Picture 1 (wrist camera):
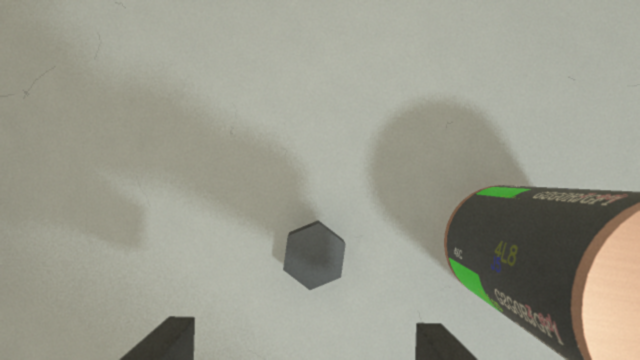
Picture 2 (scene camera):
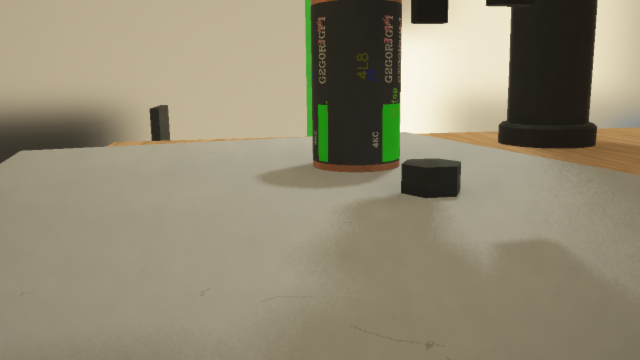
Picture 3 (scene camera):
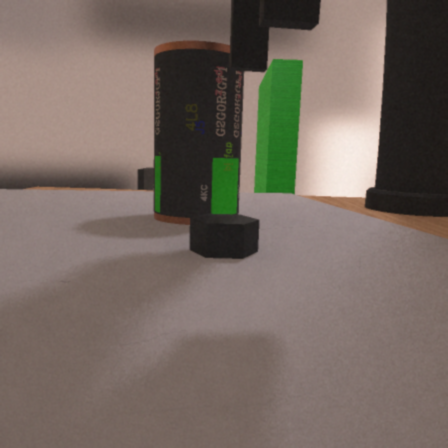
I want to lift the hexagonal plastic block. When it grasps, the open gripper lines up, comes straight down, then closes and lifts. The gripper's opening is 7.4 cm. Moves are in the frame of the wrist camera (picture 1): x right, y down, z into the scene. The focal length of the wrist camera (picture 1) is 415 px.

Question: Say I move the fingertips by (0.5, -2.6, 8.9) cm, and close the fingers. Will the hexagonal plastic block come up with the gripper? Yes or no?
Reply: Yes

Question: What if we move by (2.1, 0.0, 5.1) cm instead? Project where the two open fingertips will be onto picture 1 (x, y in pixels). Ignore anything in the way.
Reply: (274, 302) and (436, 306)

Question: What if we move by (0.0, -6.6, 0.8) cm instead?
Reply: (201, 151) and (411, 158)
